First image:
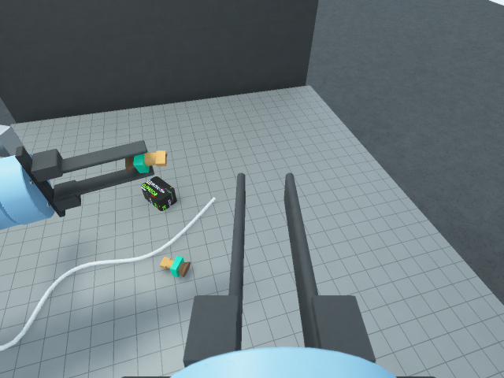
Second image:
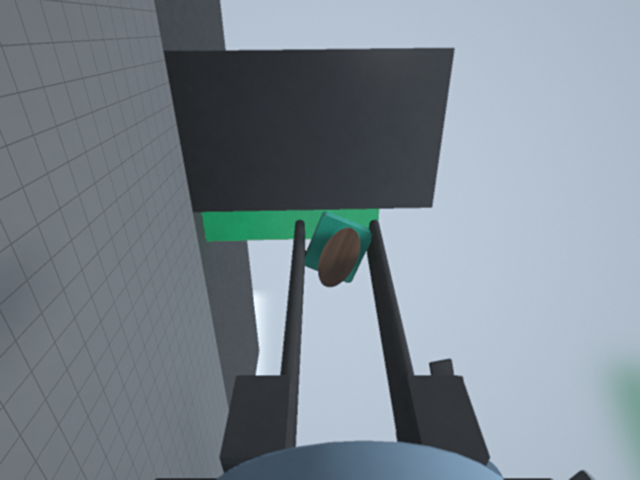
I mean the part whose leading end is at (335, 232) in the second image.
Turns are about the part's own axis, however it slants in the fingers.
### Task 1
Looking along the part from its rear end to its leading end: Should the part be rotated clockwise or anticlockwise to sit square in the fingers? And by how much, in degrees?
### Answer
anticlockwise, 22.6 deg

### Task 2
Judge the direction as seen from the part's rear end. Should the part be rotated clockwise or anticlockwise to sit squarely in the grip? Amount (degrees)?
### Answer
anticlockwise, 22.6 deg

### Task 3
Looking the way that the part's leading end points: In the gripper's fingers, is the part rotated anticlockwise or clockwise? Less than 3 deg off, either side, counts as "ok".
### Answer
clockwise

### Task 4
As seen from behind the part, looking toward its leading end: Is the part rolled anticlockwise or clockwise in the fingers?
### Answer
clockwise
